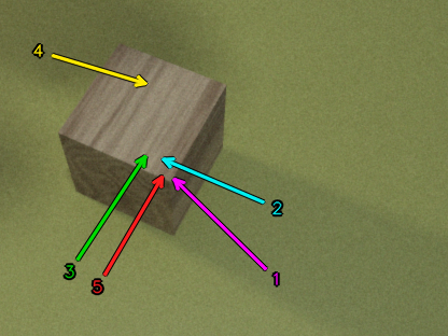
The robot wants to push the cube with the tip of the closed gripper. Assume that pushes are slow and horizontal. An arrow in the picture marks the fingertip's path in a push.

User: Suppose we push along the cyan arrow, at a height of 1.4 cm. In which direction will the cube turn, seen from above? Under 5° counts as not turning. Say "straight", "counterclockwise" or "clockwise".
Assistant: straight
